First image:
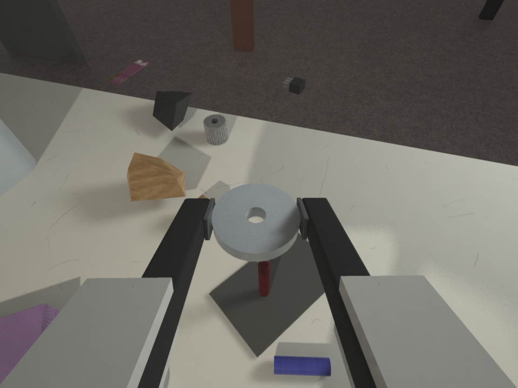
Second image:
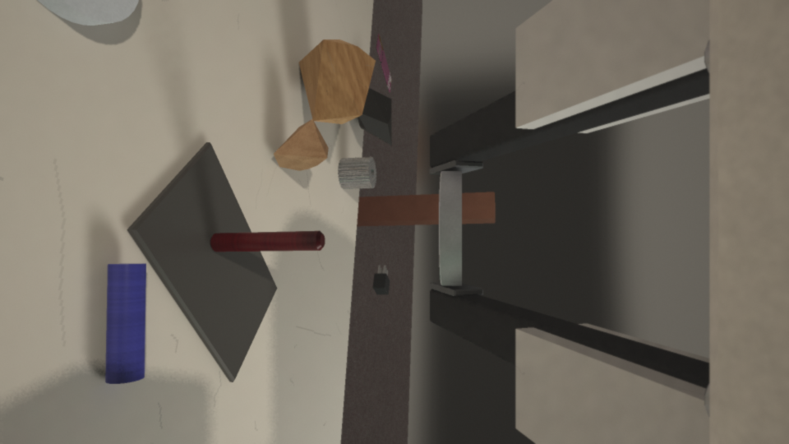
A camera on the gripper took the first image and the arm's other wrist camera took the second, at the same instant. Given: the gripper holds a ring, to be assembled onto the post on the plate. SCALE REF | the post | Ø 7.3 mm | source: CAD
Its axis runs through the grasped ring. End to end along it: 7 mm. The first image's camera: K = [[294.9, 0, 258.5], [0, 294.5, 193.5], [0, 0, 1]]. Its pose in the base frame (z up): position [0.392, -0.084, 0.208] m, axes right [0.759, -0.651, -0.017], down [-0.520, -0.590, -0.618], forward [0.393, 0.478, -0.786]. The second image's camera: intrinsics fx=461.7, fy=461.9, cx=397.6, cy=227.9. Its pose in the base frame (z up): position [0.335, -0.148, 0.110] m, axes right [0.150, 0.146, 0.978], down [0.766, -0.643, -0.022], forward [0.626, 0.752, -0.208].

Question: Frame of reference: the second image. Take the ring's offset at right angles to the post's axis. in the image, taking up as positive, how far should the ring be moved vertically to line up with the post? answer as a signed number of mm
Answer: -4 mm

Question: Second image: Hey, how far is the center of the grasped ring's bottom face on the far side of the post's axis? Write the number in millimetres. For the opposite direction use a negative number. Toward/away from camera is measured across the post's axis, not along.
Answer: 0

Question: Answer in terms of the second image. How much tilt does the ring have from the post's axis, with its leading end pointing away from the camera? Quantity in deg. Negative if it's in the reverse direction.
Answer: -4

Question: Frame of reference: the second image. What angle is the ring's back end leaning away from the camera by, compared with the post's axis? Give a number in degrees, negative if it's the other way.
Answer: 4

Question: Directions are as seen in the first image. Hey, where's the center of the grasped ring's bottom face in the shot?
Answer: [256, 224]

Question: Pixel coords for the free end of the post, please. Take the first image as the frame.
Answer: [264, 264]

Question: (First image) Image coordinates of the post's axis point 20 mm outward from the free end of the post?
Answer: [263, 248]

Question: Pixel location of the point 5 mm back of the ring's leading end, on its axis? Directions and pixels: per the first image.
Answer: [256, 217]

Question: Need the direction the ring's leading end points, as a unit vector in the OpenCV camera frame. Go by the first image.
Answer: [0.00, 0.67, 0.74]

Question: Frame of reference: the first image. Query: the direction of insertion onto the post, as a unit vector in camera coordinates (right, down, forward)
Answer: [0.02, 0.62, 0.79]

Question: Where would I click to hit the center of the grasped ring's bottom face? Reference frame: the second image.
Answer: [441, 228]

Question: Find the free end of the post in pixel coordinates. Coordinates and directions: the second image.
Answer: [322, 240]

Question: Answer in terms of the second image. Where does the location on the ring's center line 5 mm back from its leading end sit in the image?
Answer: [456, 228]

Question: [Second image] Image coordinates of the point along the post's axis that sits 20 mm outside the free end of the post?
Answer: [375, 239]

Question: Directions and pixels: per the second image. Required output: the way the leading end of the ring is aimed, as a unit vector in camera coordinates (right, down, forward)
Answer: [-0.99, 0.00, 0.14]

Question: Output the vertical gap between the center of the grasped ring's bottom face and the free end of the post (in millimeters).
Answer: 44

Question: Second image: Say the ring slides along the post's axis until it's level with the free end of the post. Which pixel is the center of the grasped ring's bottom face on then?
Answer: [322, 230]

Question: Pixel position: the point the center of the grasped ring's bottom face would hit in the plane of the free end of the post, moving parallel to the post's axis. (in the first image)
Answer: [257, 264]

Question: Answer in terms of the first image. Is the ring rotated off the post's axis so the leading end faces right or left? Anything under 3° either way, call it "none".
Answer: none

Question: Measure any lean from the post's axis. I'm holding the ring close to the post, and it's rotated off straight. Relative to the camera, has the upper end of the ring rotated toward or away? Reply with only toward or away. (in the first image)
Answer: away
